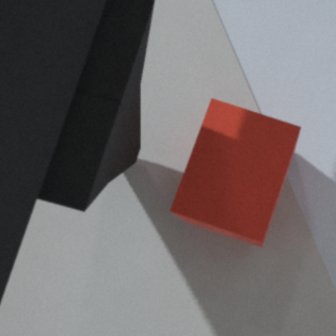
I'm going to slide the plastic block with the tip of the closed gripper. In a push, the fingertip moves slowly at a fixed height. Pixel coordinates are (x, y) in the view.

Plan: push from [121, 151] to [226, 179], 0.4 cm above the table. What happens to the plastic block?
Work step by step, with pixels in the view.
In the view, it goes mostly right.
The center of mass is at [238, 177]. Projected to the push's height, it's at [239, 183].
The push's line passes through the center of mass.
Pushing right, through the center of mass, slides it with almost no turn.
Answer: It slides along with almost no turn.
